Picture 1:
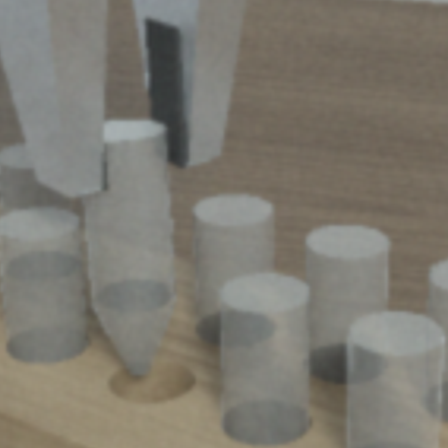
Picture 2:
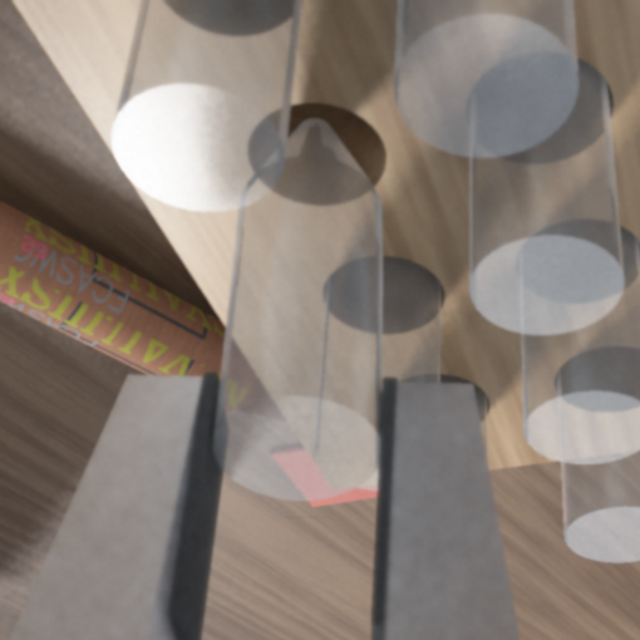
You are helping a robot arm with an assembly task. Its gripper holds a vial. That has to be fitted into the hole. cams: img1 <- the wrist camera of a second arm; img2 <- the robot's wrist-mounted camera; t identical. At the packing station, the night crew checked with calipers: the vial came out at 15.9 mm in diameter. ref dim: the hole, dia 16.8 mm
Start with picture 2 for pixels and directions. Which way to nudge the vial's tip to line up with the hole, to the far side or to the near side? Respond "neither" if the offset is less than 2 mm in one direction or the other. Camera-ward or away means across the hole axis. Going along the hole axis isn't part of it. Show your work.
Picture 2: tip at [315, 132], hole at [317, 156]
Picture 1: tip at [139, 371], hole at [151, 381]
Let g be the gap along the axis, d the offset away from picture 2's camera, and s the offset to the right in picture 2
s ≈ -0.5 mm
In picture 2 it looks -2.7 mm out along the axis: 0.7 g + 0.72 d = -2.7
In picture 1 it looks 2.1 mm out along the axis: 0.87 g - 0.44 d + 0.21 s = 2.1
Solving: g = 0.4 mm, d = -4.2 mm
Answer: far side
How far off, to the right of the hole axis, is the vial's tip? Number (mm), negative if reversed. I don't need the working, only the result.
-0.5
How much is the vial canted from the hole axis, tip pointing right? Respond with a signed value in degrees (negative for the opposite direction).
-2
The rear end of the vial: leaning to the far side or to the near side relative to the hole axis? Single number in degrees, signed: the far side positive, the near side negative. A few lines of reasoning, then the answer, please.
If it were straight, the vial would be seen about 43° from end-on
It's seen about 37° from end-on
Its rear end leans 43 - 37 = 6° to the near side, so its tip points to the far side
Answer: -6
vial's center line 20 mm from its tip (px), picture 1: [132, 274]
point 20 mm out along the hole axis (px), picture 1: [147, 287]
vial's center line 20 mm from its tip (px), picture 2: [308, 248]
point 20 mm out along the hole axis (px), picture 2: [305, 284]
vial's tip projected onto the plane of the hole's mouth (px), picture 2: [315, 130]
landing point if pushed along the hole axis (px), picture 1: [139, 373]
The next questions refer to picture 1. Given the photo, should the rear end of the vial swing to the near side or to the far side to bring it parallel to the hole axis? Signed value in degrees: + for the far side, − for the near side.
-6
